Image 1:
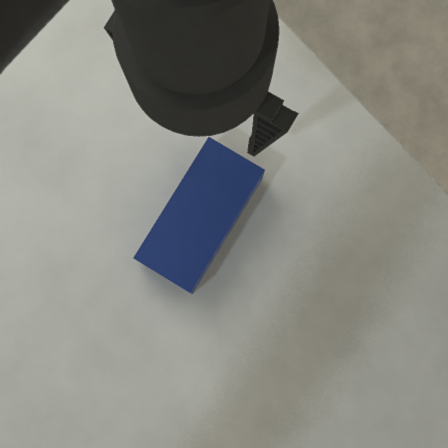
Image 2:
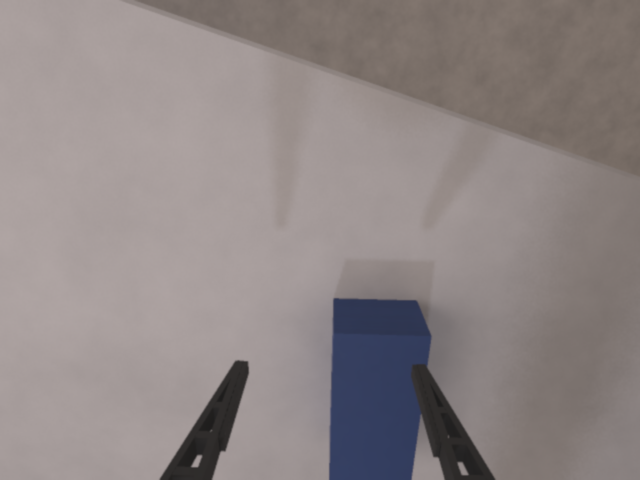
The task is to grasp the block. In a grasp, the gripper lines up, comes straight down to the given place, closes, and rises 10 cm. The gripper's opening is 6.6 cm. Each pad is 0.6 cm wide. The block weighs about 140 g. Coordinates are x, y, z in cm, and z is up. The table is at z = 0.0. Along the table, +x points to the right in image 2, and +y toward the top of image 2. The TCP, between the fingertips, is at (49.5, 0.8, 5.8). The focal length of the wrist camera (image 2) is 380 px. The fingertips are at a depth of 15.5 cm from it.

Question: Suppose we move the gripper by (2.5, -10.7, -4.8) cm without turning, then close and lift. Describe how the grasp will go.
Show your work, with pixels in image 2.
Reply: Open fingertips: (316, 455) and (422, 458)
Their height above the table: 1.1 cm
Way in: clear.
Between the pads: nothing. They close 0.3 cm to the side of it.
Answer: The fingers miss it, and close on air.
